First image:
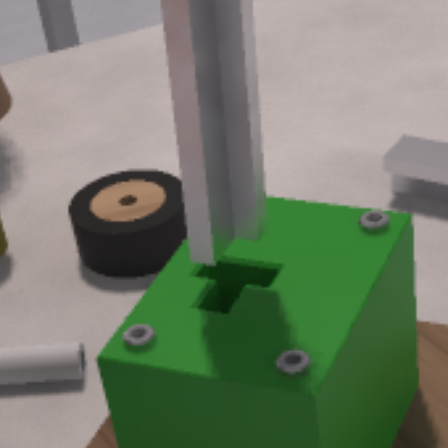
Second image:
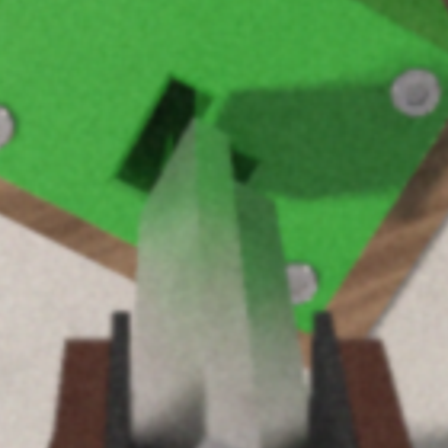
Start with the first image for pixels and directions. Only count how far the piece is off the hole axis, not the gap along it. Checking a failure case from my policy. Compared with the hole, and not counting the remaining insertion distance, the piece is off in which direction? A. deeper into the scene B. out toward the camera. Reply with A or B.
B
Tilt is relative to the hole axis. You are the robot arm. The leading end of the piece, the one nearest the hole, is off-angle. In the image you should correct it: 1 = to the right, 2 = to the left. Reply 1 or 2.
1
